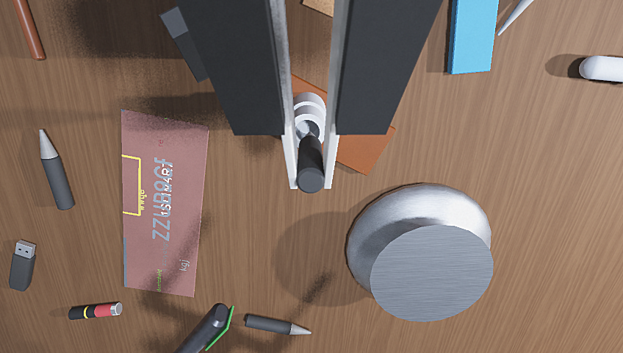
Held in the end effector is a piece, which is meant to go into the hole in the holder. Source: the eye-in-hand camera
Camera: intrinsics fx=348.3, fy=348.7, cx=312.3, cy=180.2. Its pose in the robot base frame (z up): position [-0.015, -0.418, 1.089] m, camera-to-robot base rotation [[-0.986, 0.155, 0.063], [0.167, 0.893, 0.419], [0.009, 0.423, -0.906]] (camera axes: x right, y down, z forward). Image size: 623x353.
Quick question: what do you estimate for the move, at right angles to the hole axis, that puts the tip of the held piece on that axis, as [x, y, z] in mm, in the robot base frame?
[1.5, -0.2, 0.0]
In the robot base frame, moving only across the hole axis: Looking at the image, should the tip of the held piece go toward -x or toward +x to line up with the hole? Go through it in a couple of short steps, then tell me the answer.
Move to the right ≈ -1.6 mm, along [-0.98, 0.18, 0.00]
Move away from the viewer ≈ 0.1 mm, along [0.18, 0.98, 0.00]
x: -1.6 × -0.98 + 0.1 × 0.18 = 1.6 mm
So: +x
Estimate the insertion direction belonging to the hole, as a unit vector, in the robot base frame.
[0.00, 0.00, -1.00]
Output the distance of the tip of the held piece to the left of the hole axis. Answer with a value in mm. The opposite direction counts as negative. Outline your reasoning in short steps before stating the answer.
Tip at (309, 133), hole at (307, 132)
Gap along the axis ≈ 2.0 mm
Pushed straight in, it lands at (309, 132)
Its miss has a component of 2.8 px to the right
Scale that way ≈ 1.83 px/mm
Offset = 2.8 / 1.83 = 1.5 mm
So: -1.5
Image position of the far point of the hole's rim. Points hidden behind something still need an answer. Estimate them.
(307, 144)
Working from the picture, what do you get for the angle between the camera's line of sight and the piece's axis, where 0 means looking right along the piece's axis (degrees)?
17°
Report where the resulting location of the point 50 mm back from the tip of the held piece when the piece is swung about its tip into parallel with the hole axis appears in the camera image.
(310, 169)
